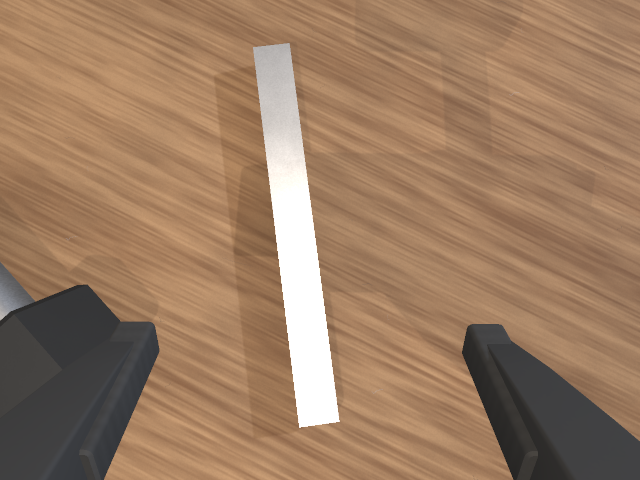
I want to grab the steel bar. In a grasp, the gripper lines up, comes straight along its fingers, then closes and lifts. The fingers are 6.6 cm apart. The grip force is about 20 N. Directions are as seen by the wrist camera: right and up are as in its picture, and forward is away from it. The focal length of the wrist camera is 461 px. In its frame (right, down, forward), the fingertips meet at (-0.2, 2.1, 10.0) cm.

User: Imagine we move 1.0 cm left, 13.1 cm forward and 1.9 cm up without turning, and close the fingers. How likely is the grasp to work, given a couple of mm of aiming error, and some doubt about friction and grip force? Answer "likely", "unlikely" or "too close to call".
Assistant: likely

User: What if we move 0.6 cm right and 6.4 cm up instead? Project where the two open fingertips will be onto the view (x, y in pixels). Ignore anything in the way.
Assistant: (186, 38) and (491, 43)

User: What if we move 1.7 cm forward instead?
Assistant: (181, 322) and (442, 324)

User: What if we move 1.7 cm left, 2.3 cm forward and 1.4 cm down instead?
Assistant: (125, 372) and (374, 374)

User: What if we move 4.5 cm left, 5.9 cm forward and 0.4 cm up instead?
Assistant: (88, 290) and (281, 291)
